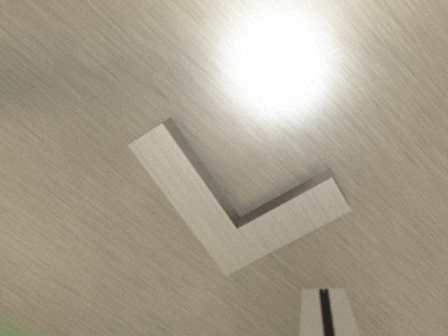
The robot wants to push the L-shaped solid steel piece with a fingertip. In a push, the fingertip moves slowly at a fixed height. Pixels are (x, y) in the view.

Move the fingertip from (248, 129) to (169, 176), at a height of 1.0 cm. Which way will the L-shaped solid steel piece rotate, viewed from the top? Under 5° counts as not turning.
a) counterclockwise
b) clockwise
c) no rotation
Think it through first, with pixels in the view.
In the view, it goes mostly left.
The center of mass is at (237, 205).
The push's line passes above the center of mass.
Pushing left, above the center of mass, turns it counterclockwise.
Answer: a
